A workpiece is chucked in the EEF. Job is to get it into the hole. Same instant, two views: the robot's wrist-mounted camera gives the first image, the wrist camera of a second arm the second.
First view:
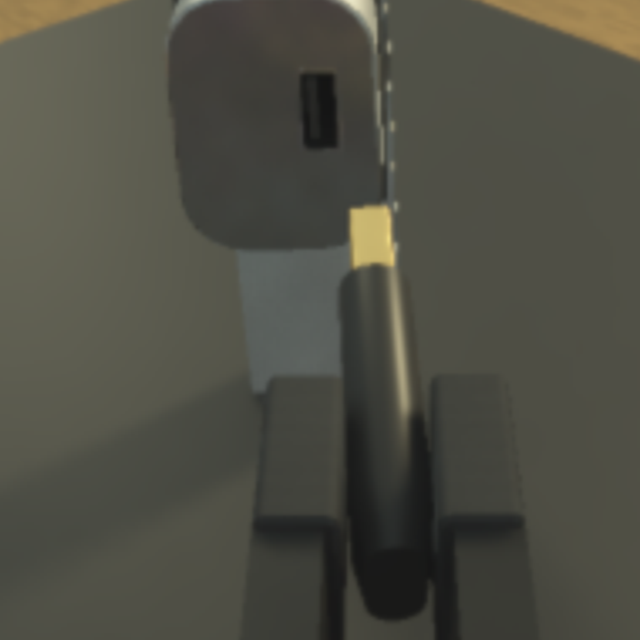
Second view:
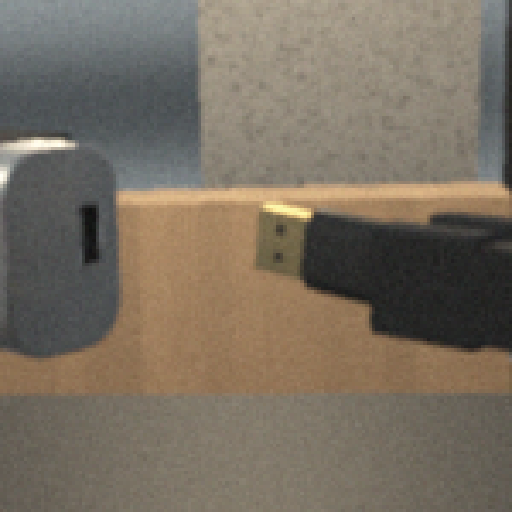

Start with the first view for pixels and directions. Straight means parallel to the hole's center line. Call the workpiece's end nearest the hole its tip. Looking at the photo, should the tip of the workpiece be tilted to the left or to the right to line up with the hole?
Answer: To the right.
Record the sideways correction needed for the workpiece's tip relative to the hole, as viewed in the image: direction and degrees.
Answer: Right, 3°
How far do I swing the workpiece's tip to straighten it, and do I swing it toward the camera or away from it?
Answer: 5°, away from the camera
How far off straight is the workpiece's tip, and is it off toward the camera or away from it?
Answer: 5°, toward the camera
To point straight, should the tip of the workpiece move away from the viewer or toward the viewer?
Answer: away
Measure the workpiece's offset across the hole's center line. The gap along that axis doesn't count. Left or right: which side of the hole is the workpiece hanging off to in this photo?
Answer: right
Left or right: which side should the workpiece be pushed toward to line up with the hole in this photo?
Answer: left
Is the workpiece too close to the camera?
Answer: Yes.
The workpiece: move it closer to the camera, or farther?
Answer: Farther
